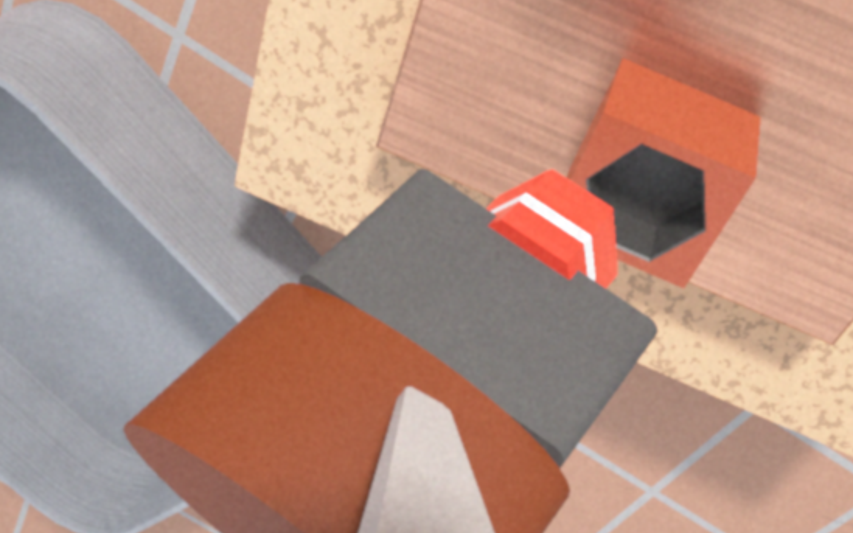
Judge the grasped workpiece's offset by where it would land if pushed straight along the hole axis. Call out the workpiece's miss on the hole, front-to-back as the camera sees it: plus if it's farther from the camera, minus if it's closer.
-8 mm
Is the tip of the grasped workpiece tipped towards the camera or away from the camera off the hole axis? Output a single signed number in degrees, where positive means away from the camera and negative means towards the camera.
-9
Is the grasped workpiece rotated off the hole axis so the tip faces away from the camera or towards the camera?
Towards
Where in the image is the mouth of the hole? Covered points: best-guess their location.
[645, 205]
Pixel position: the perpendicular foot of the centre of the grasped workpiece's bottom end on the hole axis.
[625, 289]
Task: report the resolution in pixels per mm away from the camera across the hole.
4.6
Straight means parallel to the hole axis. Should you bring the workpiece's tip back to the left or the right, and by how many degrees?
The left, 16°
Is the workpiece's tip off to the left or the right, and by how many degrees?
The right, 16°
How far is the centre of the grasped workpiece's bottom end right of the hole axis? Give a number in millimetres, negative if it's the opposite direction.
-14
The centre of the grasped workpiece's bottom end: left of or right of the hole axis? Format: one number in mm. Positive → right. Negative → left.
-14
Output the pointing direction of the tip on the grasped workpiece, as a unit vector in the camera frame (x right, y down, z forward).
[0.57, -0.64, 0.51]
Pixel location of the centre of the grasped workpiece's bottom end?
[561, 230]
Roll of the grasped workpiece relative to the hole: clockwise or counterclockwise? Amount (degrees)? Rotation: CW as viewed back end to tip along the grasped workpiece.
1 deg clockwise
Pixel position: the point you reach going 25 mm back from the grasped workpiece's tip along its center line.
[487, 312]
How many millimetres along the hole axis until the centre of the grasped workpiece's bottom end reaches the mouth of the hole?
31 mm
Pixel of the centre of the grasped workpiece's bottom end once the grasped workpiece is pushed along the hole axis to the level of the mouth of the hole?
[588, 151]
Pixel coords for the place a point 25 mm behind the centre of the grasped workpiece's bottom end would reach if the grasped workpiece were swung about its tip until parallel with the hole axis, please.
[532, 310]
